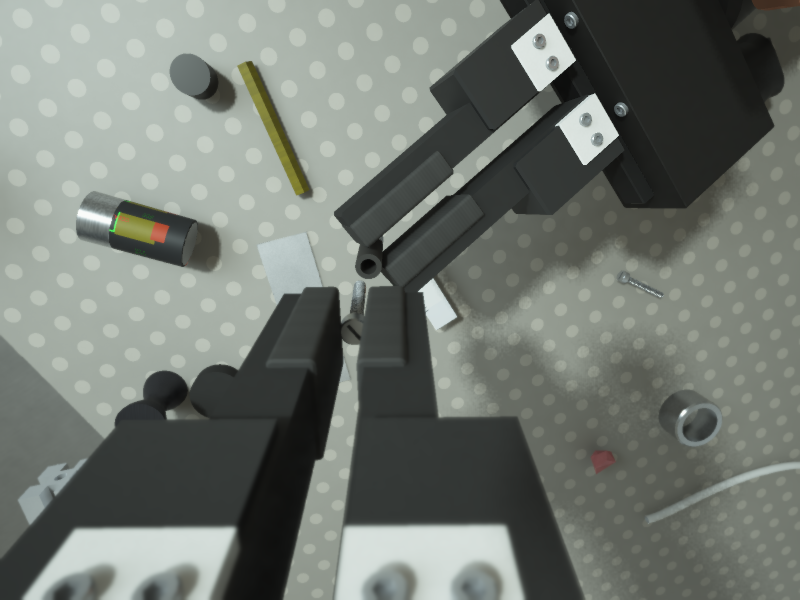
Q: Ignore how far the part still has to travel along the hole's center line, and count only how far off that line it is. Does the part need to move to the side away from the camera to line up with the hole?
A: No
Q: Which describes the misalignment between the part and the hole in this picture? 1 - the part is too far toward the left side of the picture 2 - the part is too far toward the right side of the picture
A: 1
